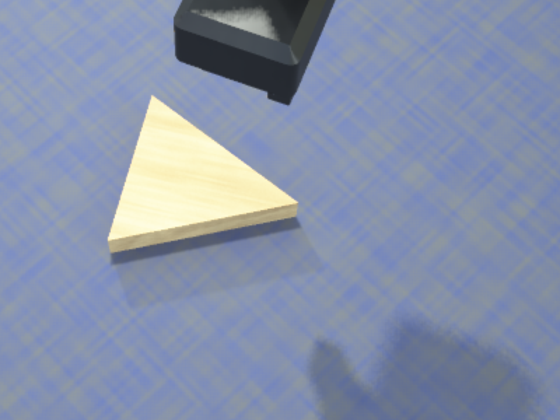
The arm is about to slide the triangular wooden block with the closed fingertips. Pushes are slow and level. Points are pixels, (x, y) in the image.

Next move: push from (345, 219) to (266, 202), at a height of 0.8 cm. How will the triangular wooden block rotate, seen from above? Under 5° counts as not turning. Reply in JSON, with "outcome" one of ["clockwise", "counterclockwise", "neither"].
{"outcome": "neither"}
